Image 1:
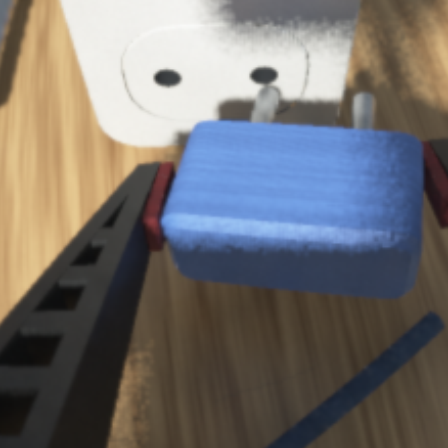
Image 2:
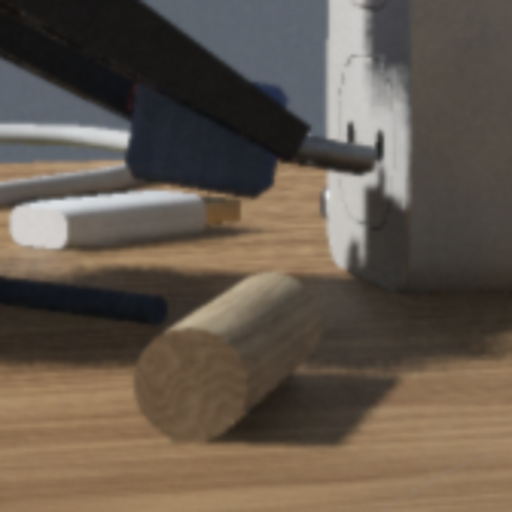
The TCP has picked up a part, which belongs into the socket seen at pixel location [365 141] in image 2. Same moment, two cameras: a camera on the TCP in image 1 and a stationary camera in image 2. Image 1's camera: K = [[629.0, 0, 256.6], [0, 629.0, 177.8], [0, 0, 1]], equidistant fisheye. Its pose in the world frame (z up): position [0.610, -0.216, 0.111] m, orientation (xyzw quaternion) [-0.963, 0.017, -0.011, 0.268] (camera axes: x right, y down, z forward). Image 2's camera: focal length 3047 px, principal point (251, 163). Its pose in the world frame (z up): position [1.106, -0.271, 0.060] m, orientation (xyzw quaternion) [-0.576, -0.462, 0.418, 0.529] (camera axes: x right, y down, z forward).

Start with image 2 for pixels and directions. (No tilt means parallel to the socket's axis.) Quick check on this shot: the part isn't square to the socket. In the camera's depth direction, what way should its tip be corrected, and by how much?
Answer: Away from the camera, 12°
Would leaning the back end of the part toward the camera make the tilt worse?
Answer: No
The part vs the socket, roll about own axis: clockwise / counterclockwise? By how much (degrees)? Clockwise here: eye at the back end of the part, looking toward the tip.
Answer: 6° counterclockwise
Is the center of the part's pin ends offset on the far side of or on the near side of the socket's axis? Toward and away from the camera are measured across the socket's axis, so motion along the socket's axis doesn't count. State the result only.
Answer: near side
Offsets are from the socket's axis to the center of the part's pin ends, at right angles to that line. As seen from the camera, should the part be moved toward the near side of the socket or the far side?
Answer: far
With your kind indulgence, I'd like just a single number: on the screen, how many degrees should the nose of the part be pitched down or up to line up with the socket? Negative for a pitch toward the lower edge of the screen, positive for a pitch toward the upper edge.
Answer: +10°
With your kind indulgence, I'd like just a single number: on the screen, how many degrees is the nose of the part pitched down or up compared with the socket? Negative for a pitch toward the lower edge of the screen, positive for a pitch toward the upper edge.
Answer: -10°
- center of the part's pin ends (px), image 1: (316, 96)
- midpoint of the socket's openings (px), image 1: (215, 76)
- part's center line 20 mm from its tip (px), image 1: (304, 171)
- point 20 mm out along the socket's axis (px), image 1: (215, 162)
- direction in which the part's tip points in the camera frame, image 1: [0.17, -0.75, 0.64]
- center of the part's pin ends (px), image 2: (372, 162)
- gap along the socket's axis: 4.1 mm
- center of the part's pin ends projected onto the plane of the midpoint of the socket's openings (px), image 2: (396, 162)
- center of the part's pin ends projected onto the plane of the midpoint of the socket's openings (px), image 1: (314, 80)
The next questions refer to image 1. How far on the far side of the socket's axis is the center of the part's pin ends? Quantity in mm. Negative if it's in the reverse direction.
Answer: 3.0
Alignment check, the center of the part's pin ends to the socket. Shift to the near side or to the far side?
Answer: near side
